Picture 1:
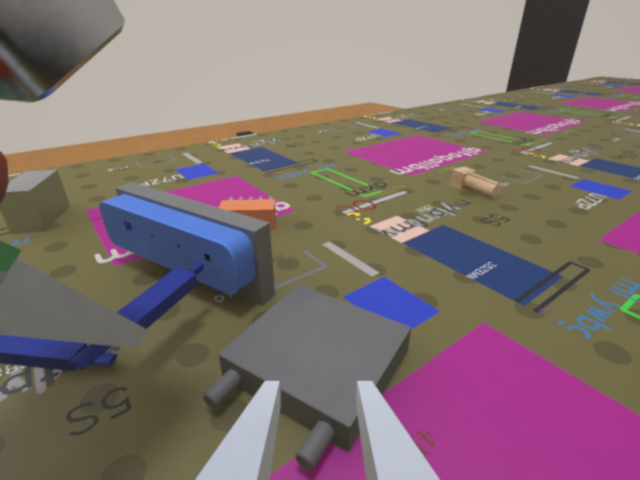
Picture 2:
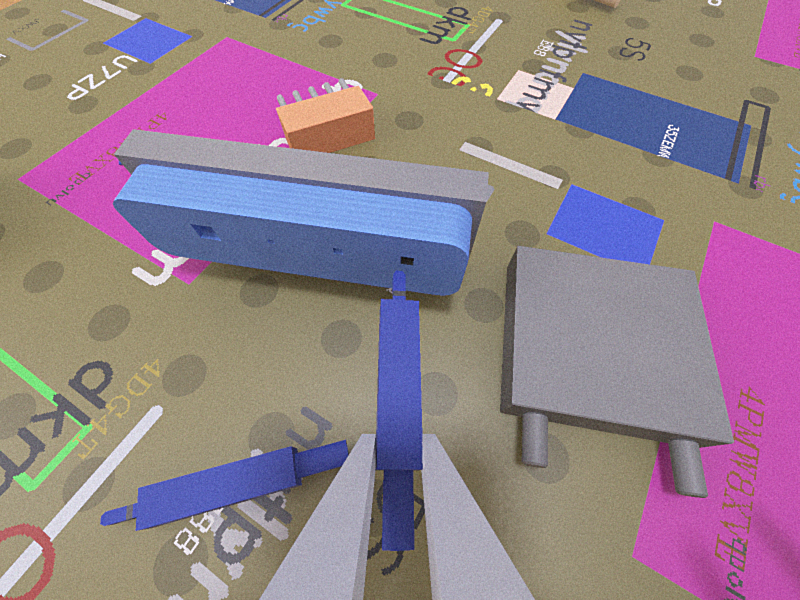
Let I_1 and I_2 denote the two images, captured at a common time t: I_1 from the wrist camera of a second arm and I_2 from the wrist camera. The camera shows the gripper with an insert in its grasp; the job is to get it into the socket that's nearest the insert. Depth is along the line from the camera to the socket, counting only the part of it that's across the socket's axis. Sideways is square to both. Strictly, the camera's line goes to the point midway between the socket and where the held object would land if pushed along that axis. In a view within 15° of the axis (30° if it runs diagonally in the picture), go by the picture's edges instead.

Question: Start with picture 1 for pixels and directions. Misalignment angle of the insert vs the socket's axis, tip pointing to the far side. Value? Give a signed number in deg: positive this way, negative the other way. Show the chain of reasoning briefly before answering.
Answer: Tip at (202, 264)
50 mm back along its center line: (123, 327)
If it were straight, that would be at (109, 320)
The difference has a component of 6.0 px to the near side
At about 0.91 px/mm, that's 6.0 / 0.91 = 6.6 mm
Its back end leans asin(6.6 / 50) = 8° that way, so its tip points to the far side
Answer: 8
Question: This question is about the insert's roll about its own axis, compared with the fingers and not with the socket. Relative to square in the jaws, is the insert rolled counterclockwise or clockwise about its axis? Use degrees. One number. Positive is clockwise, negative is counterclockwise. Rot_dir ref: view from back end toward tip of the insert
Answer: 6
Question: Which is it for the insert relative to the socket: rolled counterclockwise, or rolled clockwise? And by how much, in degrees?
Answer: 6° clockwise
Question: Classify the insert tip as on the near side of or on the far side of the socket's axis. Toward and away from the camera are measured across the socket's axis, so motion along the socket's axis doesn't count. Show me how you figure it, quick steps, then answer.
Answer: Picture 1: tip at (202, 264), socket at (207, 257)
Picture 2: tip at (398, 272), socket at (407, 261)
Let g be the gap along the axis, d the offset away from picture 1's camera, and s the offset downward in picture 1
s ≈ 1.6 mm
In picture 1 it looks 4.0 mm out along the axis: 0.84 g + 0.54 d = 4.0
In picture 2 it looks -1.8 mm across the axis (right is positive): -0.74 d + 0.67 s = -1.8
Solving: g = 2.3 mm, d = 3.9 mm
Answer: far side
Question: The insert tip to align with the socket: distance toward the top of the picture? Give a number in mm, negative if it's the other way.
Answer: 1.6
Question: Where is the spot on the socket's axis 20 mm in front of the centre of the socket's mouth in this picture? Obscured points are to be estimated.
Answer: (175, 276)
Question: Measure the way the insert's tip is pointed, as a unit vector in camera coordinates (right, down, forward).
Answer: [0.38, -0.45, 0.81]
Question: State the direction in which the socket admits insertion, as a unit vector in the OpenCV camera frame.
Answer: [0.53, -0.41, 0.74]
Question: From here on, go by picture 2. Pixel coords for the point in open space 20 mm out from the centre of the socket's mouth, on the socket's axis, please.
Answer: (395, 320)
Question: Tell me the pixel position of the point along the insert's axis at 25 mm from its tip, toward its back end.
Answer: (398, 349)
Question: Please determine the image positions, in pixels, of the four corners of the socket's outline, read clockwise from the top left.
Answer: (400, 256), (413, 258), (413, 265), (400, 263)
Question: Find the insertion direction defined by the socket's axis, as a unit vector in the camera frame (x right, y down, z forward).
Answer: [0.17, -0.88, 0.45]
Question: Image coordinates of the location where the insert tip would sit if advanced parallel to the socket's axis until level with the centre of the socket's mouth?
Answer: (400, 266)
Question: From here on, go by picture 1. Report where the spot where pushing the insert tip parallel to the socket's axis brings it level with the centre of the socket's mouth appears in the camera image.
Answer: (205, 262)
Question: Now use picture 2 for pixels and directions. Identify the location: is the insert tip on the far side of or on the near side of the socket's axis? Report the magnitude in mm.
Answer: 3.7 mm to the far side
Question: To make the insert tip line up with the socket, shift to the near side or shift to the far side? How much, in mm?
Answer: 3.7 mm to the near side
